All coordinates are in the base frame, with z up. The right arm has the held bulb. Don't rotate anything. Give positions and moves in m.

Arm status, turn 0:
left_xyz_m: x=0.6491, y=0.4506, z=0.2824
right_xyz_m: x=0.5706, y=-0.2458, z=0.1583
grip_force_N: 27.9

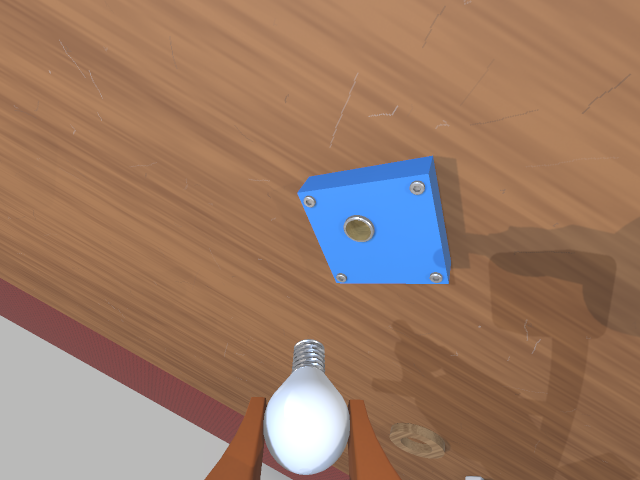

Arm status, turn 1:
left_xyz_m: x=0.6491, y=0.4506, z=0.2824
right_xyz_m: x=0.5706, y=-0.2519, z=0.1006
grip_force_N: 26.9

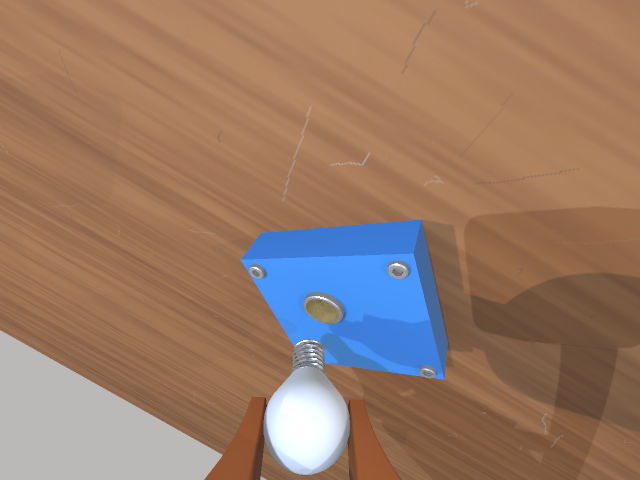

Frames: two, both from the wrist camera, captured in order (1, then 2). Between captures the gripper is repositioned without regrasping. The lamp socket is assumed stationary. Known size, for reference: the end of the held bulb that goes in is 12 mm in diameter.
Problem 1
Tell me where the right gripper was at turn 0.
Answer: x=0.5706, y=-0.2458, z=0.1583
